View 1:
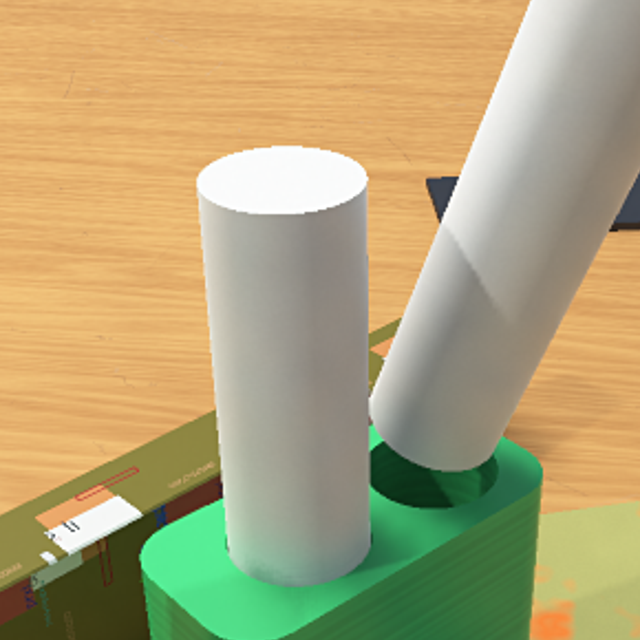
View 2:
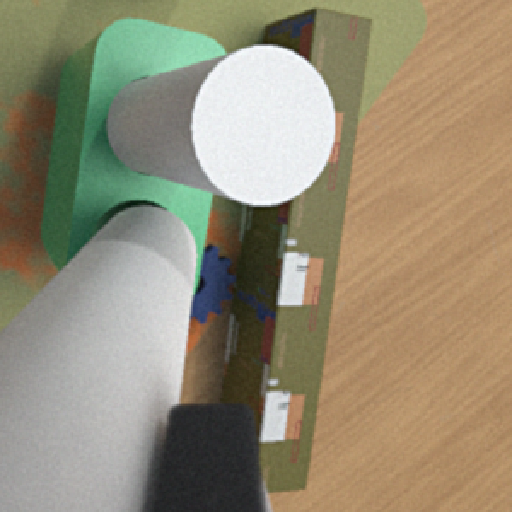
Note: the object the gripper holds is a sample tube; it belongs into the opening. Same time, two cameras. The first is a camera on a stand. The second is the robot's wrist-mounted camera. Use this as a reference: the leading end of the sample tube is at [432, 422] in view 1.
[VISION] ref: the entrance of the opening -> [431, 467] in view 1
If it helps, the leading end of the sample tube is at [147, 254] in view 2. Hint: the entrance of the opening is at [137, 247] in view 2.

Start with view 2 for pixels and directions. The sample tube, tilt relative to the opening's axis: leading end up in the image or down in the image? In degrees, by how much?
up, 1°

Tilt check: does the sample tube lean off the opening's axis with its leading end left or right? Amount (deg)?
right, 20°

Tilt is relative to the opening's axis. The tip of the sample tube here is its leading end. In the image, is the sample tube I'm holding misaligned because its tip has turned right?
Yes

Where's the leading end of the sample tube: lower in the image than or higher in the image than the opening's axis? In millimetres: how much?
0.0 mm
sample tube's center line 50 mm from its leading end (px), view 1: [521, 229]
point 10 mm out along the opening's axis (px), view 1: [432, 426]
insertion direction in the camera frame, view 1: [0.00, 0.84, 0.54]
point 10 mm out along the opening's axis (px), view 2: [146, 253]
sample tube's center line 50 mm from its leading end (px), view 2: [119, 312]
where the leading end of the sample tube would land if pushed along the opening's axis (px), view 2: [137, 247]
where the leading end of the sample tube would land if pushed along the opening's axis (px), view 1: [431, 467]

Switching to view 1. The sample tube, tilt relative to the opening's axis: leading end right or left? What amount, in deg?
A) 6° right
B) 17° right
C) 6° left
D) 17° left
D

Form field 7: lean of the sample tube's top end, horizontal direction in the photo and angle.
Right, 17°

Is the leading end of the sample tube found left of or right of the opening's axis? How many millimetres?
0.0 mm
